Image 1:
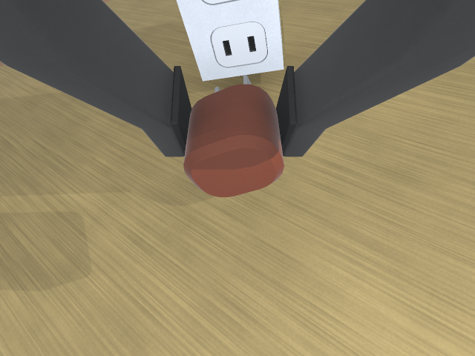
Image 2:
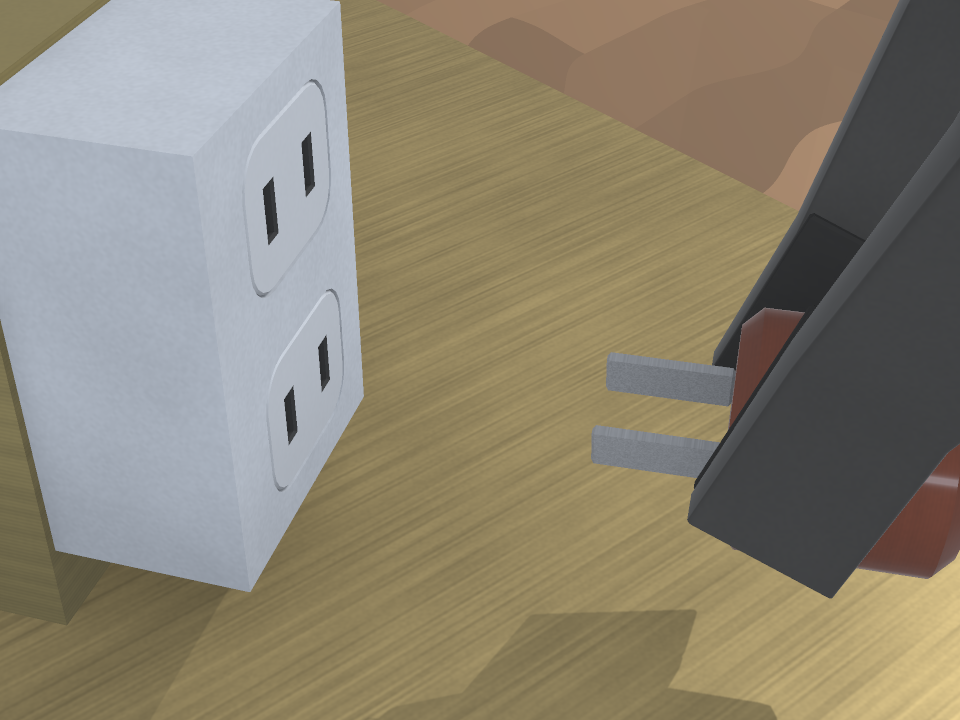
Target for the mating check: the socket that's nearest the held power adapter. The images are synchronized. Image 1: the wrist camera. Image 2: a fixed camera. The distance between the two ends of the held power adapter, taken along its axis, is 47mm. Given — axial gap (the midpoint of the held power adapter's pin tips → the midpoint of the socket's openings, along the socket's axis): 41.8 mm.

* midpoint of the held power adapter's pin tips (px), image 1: (233, 86)
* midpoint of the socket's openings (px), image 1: (239, 46)
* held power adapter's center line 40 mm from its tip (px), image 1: (233, 158)
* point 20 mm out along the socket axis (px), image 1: (237, 68)
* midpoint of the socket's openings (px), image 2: (307, 389)
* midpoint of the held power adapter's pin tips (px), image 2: (599, 406)
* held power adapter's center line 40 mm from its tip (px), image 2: (906, 448)
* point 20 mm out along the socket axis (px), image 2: (442, 413)
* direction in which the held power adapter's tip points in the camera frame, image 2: [-0.98, -0.13, 0.17]
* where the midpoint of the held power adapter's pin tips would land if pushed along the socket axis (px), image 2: (307, 356)
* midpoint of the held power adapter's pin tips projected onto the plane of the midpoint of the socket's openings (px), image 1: (239, 36)
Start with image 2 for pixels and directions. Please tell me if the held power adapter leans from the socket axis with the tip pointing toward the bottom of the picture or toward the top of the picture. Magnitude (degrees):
down, 2.0°
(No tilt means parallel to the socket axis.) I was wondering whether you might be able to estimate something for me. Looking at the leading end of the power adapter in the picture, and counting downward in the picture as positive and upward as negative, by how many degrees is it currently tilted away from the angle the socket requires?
+2.0°
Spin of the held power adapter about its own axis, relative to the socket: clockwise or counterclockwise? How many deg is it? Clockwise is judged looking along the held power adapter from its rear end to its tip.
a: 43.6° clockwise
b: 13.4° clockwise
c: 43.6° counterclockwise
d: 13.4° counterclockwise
d
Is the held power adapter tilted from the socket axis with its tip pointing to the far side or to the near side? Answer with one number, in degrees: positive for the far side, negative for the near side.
-3.1
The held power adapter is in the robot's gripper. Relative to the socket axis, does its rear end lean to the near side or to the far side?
far side
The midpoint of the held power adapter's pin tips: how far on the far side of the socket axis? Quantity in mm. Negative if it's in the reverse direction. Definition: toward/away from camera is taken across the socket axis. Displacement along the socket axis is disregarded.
-2.5
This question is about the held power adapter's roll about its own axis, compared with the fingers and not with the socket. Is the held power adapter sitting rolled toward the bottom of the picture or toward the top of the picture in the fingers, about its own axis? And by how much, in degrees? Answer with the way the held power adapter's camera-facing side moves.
down, 25.2°
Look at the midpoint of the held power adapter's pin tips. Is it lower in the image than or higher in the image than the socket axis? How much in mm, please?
higher, 4.5 mm
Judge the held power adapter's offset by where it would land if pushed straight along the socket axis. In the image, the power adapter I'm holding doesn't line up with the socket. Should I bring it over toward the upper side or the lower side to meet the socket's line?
lower
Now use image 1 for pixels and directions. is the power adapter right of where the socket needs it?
no
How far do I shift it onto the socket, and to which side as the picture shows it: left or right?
0.6 mm to the right
